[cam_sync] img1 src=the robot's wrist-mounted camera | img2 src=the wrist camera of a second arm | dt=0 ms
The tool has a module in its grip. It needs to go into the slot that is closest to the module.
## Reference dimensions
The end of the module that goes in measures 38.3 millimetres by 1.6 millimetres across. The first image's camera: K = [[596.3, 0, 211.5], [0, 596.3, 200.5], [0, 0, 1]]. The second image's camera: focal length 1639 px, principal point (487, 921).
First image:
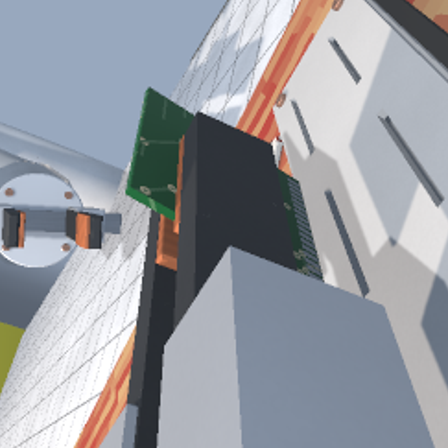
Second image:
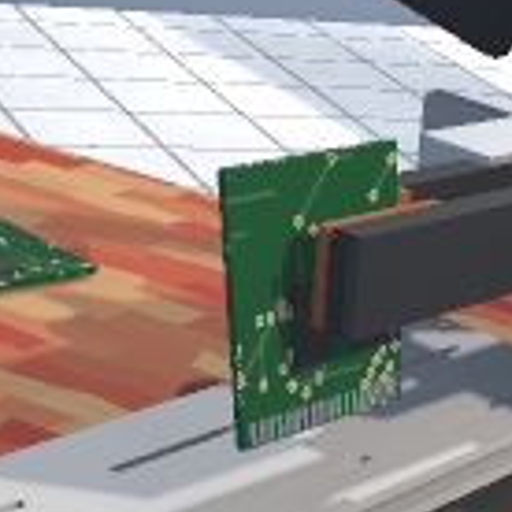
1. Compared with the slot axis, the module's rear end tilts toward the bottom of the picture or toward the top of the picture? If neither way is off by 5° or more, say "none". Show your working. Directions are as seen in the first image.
Leading end at (309, 235)
30 mm back along its center line: (186, 161)
If it were straight, that would be at (174, 179)
The difference has a component of 21.7 px toward the top of the picture
At about 5.35 px/mm, that's 21.7 / 5.35 = 4.1 mm
Its rear end leans asin(4.1 / 30) = 8° that way, so its leading end points toward the bottom of the picture
So: Up
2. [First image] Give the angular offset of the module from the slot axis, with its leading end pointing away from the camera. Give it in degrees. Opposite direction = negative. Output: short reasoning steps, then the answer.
Leading end at (309, 235)
30 mm back along its center line: (186, 161)
If it were straight, that would be at (174, 179)
The difference has a component of 2.3 px nearer to the camera
At about 1.03 px/mm, that's 2.3 / 1.03 = 2.2 mm
Its rear end leans asin(2.2 / 30) = 4° that way, so its leading end points further from the camera
So: 4
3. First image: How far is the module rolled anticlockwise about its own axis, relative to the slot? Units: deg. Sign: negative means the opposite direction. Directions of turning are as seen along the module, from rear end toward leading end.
-2
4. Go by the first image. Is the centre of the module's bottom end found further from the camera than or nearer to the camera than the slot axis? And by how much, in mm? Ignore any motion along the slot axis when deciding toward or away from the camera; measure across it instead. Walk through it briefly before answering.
The first image: leading end at (309, 235), slot at (343, 234)
The second image: leading end at (322, 423), slot at (295, 486)
Let g be the gap along the axis, d the offset away from the first image's camera, and s the offset downward in the first image
s ≈ 2.8 mm
In the first image it looks 6.1 mm out along the axis: 0.89 g + 0.47 d - 0.01 s = 6.1
In the second image it looks 10.4 mm out along the axis: 0.91 g - 0.4 d - 0.08 s = 10.4
Solving: g = 9.5 mm, d = -4.9 mm
So: 4.9 mm nearer
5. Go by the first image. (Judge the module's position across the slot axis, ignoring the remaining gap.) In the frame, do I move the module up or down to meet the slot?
up
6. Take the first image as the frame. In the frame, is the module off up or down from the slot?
down
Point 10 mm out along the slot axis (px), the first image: (303, 217)
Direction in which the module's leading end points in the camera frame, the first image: [0.82, 0.48, 0.33]
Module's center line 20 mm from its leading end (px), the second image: (317, 295)
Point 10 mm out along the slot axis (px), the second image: (299, 428)
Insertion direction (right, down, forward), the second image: [-0.14, 0.77, 0.62]
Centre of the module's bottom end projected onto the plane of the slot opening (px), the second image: (318, 477)
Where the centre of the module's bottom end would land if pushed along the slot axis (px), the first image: (349, 251)
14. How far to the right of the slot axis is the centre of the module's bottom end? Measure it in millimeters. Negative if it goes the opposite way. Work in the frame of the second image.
3.7
